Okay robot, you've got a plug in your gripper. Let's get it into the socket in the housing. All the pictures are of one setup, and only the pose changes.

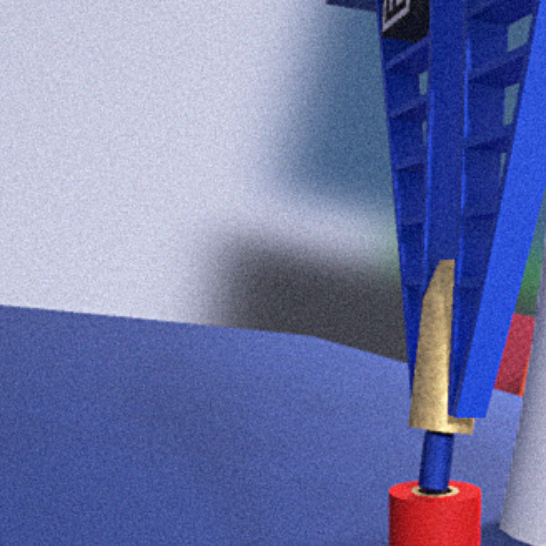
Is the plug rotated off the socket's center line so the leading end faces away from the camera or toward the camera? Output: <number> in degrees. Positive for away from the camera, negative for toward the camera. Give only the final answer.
-8
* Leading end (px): (432, 491)
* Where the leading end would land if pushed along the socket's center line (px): (432, 494)

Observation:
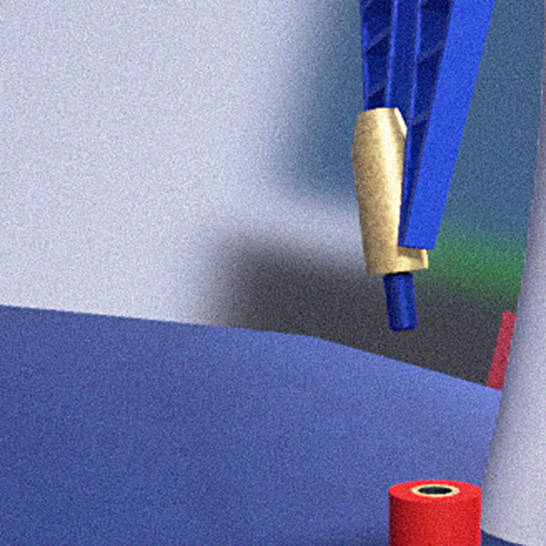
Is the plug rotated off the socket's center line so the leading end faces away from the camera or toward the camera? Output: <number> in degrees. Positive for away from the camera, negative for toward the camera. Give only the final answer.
3
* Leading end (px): (403, 330)
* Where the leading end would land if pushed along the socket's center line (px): (403, 480)

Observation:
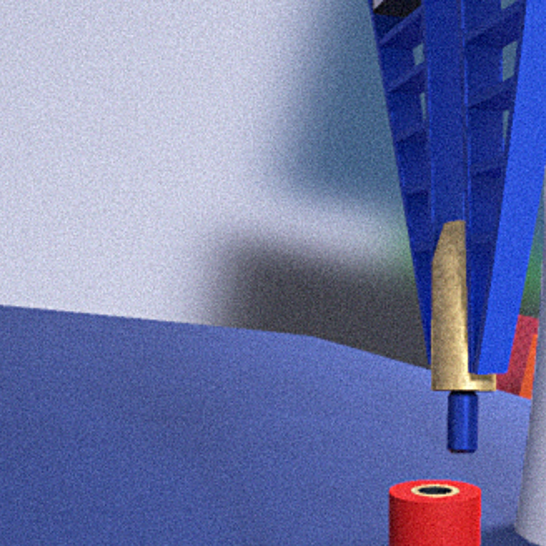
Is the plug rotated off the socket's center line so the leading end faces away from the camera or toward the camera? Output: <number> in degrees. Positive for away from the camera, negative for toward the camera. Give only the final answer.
-9
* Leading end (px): (462, 453)
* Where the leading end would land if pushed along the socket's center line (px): (461, 493)

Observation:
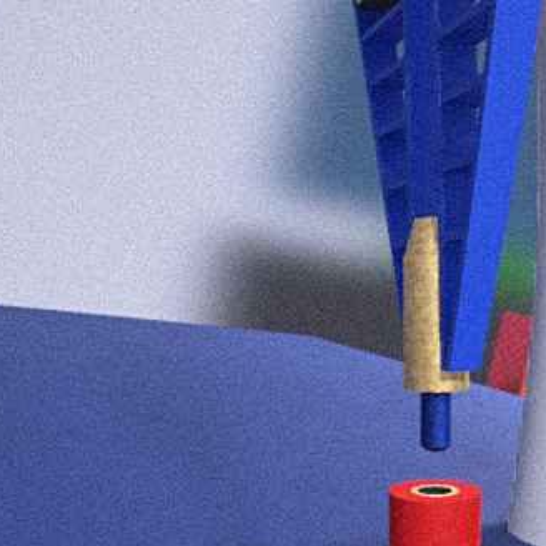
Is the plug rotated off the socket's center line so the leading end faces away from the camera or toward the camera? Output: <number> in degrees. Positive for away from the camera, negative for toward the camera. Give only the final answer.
0
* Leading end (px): (435, 449)
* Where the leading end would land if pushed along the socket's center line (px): (435, 490)

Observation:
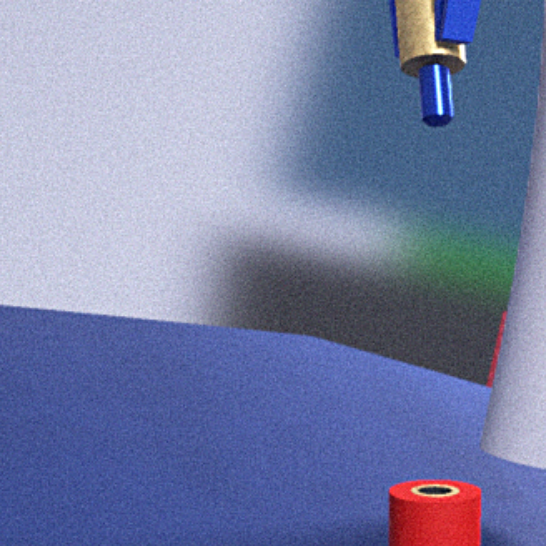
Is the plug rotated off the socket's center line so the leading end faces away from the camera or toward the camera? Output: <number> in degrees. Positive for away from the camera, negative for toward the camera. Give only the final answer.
-7
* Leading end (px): (437, 123)
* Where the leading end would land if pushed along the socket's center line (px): (437, 493)

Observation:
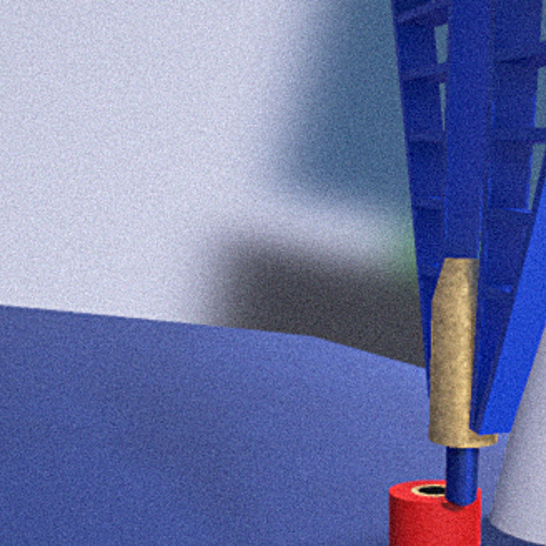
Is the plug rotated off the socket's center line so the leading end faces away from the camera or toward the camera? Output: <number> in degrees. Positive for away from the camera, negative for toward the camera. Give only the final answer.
3
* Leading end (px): (460, 502)
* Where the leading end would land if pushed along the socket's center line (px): (460, 503)

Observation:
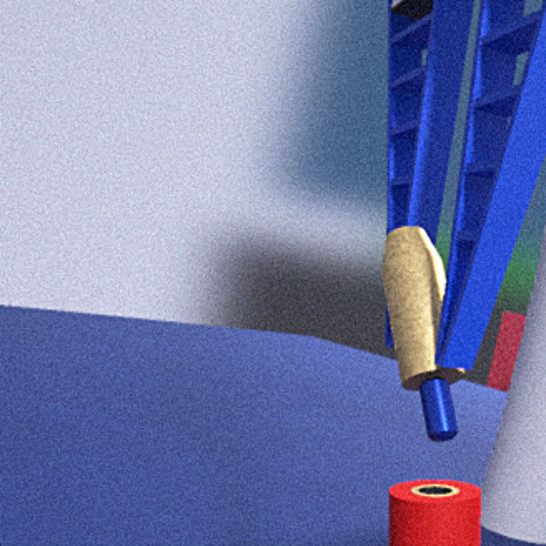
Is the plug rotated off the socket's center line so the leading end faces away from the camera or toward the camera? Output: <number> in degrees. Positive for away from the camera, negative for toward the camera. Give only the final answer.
-24
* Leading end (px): (444, 439)
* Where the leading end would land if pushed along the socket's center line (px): (443, 493)

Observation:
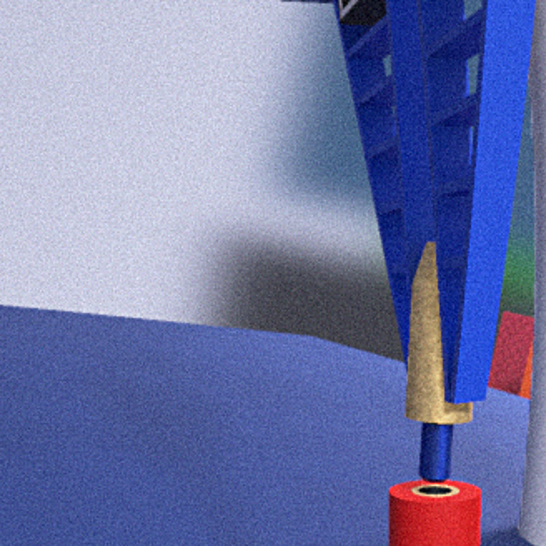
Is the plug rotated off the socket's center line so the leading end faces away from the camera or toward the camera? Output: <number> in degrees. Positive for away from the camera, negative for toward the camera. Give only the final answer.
-1
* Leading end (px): (433, 480)
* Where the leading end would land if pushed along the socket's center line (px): (433, 497)
